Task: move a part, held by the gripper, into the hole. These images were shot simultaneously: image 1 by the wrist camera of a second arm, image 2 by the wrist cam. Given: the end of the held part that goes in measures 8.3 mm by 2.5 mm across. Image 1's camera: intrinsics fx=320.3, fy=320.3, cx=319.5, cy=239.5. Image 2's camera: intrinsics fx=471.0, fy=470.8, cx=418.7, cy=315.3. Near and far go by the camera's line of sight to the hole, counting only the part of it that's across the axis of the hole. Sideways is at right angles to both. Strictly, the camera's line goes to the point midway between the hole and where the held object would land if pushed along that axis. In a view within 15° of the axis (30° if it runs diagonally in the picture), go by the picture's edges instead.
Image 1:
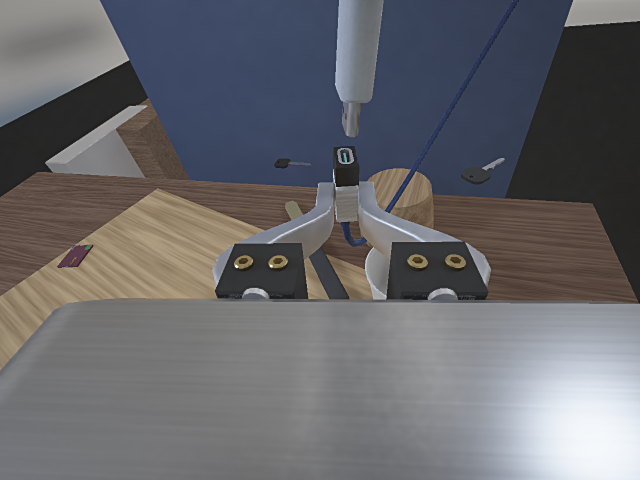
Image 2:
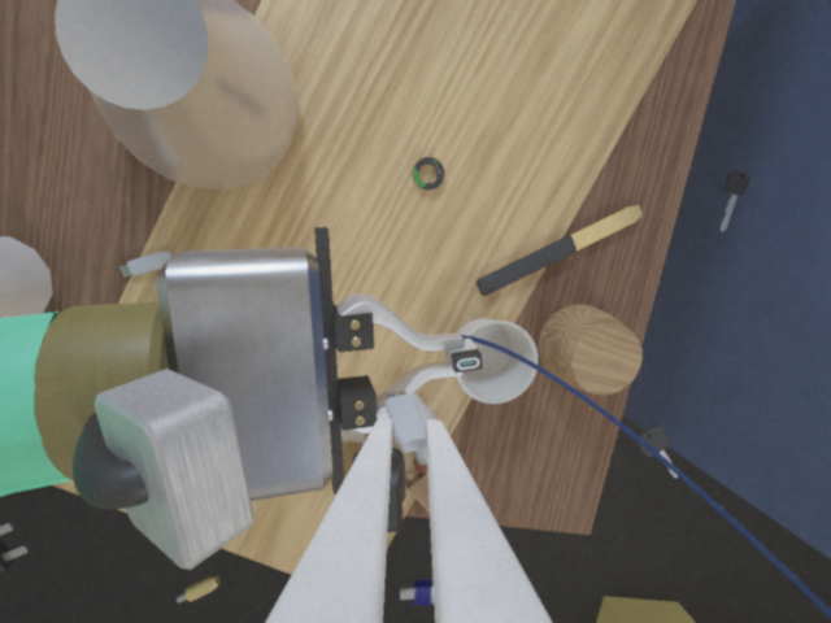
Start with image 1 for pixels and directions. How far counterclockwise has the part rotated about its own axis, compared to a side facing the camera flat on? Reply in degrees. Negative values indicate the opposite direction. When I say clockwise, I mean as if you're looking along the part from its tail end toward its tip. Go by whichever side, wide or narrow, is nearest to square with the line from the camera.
10

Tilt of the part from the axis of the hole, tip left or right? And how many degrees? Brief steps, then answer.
Tip at x=349, y=129
20 mm back along its center line: x=359, y=10
If it were straight, that would be at x=351, y=12
The difference has a component of 8.2 px right
At about 6.15 px/mm, that's 8.2 / 6.15 = 1.3 mm
Its tail end leans asin(1.3 / 20) = 4° that way, so its tip points left
Final answer: 4° left

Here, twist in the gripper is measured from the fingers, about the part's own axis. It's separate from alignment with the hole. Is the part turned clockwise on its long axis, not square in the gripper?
no

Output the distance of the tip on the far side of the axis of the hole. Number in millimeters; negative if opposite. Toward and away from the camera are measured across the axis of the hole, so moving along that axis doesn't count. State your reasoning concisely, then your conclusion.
Image 1: tip at x=349, y=129, hole at x=345, y=155
Image 2: tip at x=396, y=393, hole at x=468, y=363
Let g be the gap along the axis, d the offset away from image 1's camera, and s the offset to the right in image 1
s ≈ 1.0 mm
In image 1 it looks 5.2 mm out along the axis: 0.86 g + 0.51 d = 5.2
In image 2 it looks -31.9 mm across the axis (right is positive): 0.84 d - 0.54 s = -31.9
Solving: g = 28.2 mm, d = -37.3 mm
Final answer: -37.3

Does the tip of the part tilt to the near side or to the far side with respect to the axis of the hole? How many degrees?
4° to the near side
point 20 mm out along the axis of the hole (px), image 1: x=345, y=97
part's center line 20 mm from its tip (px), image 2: x=405, y=418
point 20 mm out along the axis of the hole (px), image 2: x=478, y=379
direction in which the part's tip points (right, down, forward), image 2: [-0.21, -0.31, 0.93]
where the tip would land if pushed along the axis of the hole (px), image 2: x=391, y=369
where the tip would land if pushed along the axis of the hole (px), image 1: x=348, y=228

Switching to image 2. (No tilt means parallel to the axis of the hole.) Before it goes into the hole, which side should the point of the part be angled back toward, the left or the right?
It should be angled back toward the right.

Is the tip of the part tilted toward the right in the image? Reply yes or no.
no

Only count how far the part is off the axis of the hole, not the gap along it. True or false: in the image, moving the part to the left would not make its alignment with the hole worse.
False

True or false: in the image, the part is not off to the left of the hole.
False
